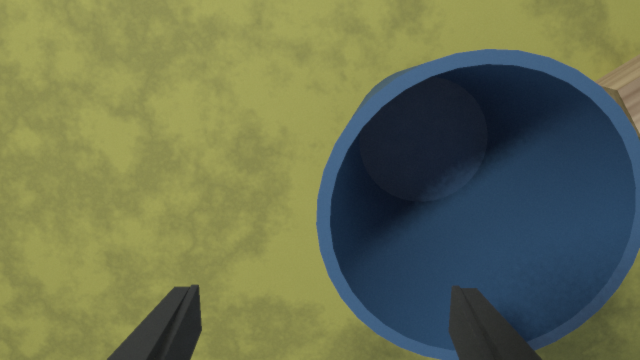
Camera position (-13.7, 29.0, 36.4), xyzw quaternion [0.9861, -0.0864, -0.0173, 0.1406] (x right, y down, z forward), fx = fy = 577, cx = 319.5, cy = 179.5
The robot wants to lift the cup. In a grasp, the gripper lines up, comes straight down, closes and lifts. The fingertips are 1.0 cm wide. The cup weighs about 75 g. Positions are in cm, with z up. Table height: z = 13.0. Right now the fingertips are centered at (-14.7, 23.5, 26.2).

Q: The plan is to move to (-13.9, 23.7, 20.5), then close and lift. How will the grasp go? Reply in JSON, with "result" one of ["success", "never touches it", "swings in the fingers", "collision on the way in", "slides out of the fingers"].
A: {"result": "success"}
